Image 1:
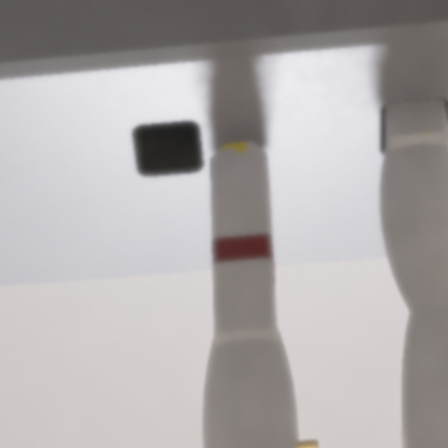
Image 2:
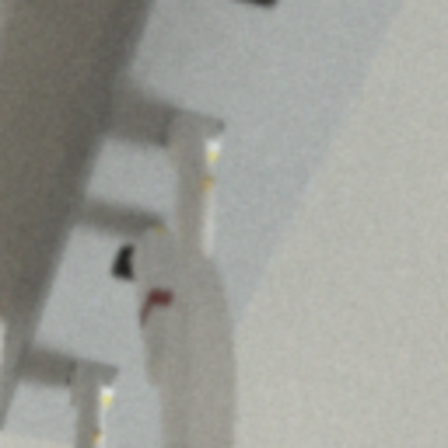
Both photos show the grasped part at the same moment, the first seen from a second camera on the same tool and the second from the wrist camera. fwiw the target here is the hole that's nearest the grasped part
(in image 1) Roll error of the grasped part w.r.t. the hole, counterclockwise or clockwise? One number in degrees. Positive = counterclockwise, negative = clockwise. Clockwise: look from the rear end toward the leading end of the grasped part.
0.9
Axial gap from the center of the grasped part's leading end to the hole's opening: 1 mm
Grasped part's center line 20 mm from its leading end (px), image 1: [248, 385]
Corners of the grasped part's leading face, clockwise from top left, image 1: [222, 144], [253, 141], [256, 162], [225, 165]
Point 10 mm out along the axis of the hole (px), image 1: [167, 246]
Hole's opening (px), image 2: [138, 265]
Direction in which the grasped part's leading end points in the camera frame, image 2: [-0.06, -0.80, 0.60]
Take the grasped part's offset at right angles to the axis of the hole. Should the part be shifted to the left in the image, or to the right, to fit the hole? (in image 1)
It should be shifted to the left.
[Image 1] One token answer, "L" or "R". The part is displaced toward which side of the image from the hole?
R
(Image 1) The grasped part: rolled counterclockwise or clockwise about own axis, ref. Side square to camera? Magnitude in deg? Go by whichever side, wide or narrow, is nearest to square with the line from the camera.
Counterclockwise, 2.7 deg
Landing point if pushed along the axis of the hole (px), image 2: [154, 229]
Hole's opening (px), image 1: [168, 149]
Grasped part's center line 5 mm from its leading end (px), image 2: [160, 272]
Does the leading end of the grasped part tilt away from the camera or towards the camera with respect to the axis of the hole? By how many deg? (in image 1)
Towards, 6.4 deg
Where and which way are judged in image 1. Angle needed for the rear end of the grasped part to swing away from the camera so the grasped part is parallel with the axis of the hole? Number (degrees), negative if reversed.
-6.4
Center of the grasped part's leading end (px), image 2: [154, 235]
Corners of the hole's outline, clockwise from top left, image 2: [122, 244], [166, 254], [153, 285], [110, 275]
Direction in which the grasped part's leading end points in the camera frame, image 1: [0.04, -0.84, 0.53]
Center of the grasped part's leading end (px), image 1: [239, 153]
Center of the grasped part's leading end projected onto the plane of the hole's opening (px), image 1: [239, 144]
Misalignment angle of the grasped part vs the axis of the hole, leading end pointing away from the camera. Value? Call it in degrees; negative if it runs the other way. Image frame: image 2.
-1.8
